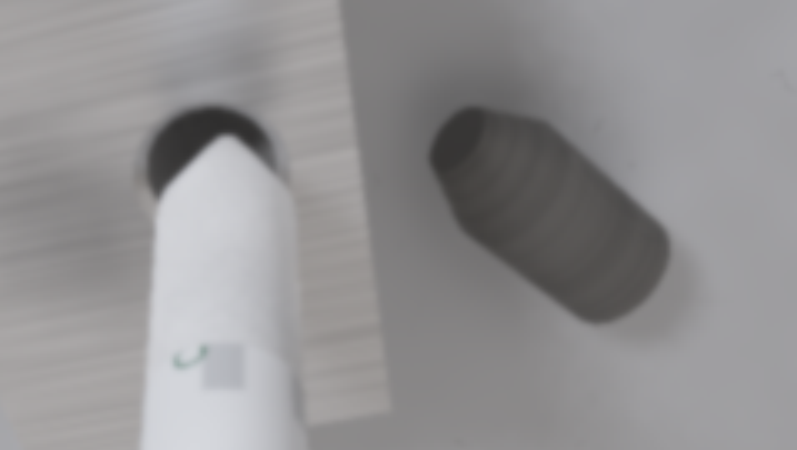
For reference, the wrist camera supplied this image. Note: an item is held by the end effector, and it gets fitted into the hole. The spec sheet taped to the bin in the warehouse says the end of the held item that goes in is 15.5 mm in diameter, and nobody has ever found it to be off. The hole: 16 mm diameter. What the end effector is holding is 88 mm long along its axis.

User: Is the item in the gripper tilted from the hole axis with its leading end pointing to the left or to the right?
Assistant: Right
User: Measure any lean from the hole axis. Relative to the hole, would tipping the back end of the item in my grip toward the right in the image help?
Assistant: Yes
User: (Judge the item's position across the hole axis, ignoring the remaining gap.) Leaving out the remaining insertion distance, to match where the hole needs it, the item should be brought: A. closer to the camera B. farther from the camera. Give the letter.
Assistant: B
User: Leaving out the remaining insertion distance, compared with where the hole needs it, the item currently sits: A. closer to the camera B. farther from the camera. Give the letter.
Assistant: A
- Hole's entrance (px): [211, 176]
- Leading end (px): [227, 151]
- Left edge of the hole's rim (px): [146, 180]
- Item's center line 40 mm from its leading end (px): [225, 381]
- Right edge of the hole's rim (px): [277, 172]
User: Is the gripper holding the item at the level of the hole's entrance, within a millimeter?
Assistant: Yes
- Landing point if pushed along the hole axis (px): [227, 150]
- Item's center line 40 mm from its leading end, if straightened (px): [240, 381]
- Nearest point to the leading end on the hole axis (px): [211, 177]
